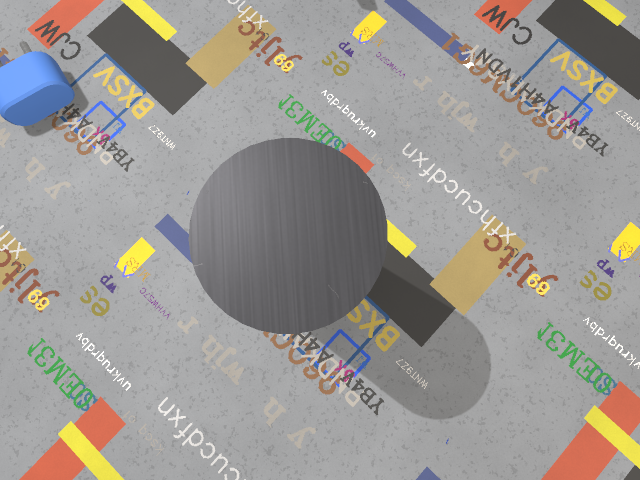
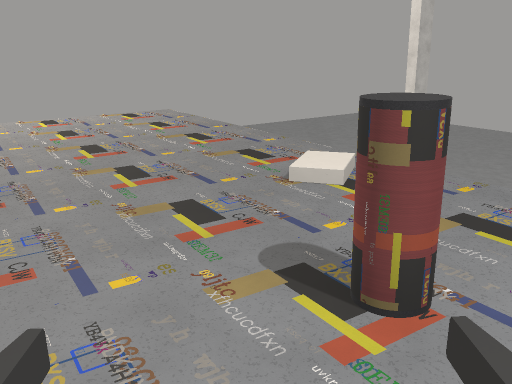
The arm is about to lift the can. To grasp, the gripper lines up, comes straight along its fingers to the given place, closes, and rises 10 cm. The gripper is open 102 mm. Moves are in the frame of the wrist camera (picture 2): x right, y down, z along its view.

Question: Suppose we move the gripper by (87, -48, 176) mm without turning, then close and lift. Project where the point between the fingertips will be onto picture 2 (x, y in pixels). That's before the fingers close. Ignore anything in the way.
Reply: (391, 175)

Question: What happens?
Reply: It's held firmly, and lifts cleanly.
